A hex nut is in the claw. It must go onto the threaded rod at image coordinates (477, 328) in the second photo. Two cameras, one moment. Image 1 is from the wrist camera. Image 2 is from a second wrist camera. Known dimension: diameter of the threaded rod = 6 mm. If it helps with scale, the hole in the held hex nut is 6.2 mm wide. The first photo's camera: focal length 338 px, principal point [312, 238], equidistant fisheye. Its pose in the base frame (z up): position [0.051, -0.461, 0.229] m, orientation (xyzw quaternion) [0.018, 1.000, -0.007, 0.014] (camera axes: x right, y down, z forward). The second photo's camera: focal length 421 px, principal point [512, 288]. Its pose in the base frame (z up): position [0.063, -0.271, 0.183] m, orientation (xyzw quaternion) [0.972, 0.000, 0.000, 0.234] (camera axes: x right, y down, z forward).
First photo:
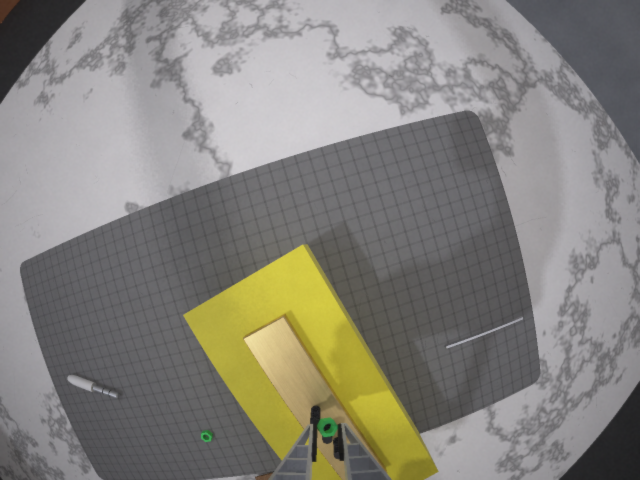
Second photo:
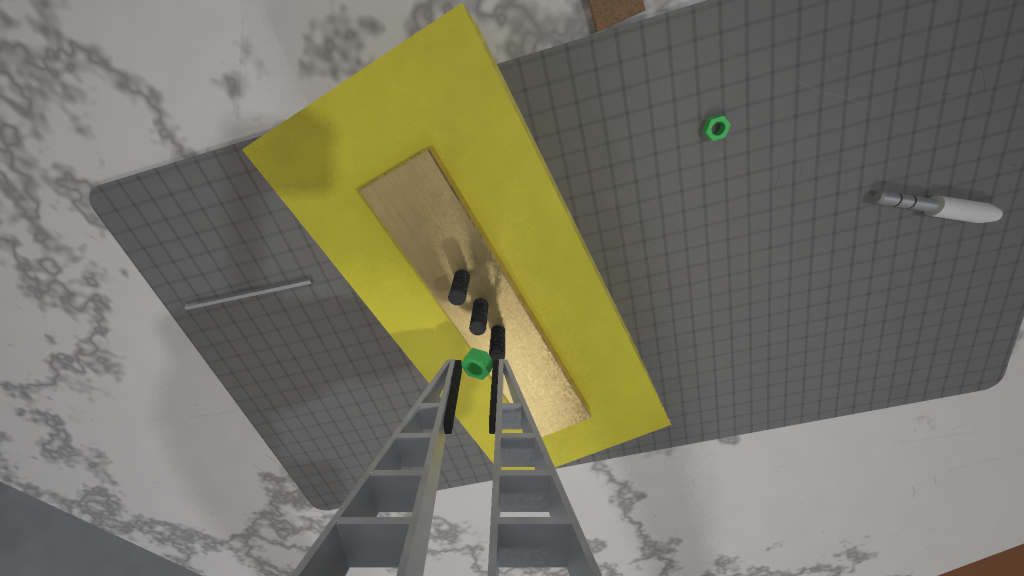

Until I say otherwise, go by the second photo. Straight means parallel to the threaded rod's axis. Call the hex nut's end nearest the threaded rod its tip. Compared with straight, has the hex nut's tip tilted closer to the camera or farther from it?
Closer to the camera.
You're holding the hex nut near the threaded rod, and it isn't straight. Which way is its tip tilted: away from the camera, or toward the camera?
toward
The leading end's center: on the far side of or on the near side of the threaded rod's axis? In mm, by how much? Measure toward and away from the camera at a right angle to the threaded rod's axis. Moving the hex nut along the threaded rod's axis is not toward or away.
far side, 11 mm
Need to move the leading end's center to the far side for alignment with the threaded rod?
no
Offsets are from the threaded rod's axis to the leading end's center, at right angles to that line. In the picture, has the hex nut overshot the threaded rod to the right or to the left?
It has overshot to the right.
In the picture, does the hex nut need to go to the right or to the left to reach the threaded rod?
It needs to go to the left.
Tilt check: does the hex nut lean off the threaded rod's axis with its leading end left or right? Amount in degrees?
right, 19°
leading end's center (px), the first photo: [325, 425]
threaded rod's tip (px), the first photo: [327, 440]
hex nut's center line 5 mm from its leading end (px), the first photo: [328, 428]
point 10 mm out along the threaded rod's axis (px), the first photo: [327, 449]
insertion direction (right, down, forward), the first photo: [0.03, 0.01, 1.00]
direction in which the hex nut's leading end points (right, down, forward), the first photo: [-0.32, 0.21, 0.92]
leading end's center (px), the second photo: [480, 358]
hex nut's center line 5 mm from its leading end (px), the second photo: [474, 368]
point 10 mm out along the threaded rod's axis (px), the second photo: [475, 345]
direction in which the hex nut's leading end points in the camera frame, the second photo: [0.35, -0.58, 0.73]
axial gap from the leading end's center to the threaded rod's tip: 2 mm
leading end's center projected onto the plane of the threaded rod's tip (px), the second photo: [481, 355]
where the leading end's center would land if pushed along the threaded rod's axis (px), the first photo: [325, 424]
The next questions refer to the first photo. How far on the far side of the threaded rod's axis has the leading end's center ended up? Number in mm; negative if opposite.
-11
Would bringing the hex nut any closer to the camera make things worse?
Yes
